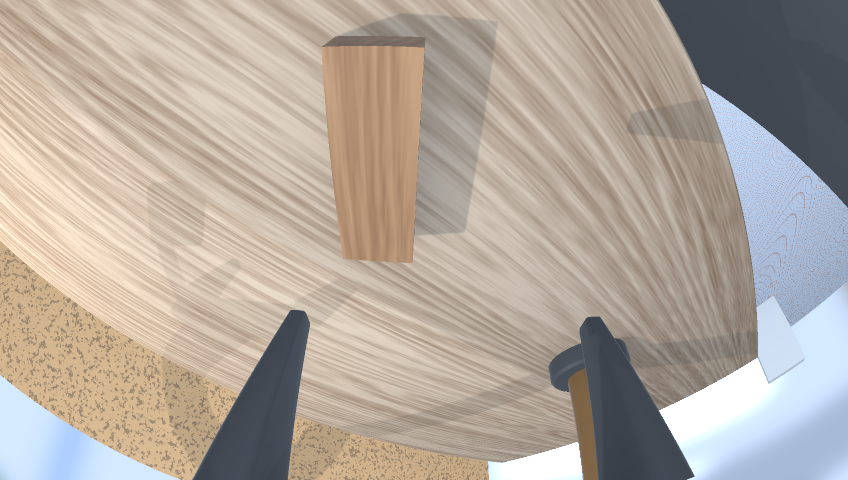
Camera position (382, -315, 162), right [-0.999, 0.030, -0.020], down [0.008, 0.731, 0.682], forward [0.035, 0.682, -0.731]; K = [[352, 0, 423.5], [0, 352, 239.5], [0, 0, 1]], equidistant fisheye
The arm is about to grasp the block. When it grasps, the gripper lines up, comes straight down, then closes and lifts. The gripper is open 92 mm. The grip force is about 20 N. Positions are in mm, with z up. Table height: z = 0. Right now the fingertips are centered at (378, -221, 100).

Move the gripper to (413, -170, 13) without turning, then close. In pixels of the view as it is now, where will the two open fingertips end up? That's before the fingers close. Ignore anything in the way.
(309, 246) and (460, 251)

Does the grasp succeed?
Yes.

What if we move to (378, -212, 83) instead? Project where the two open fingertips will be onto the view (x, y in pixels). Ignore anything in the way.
(324, 295) and (564, 301)

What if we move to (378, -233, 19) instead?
(346, 157) and (538, 164)

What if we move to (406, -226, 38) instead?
(283, 195) and (485, 199)

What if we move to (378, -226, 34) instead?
(342, 188) and (544, 196)

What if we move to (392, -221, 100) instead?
(270, 315) and (545, 325)

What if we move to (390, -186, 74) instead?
(318, 313) and (520, 320)

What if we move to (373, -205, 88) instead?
(337, 316) and (572, 320)

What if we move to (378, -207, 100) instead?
(318, 339) and (570, 344)
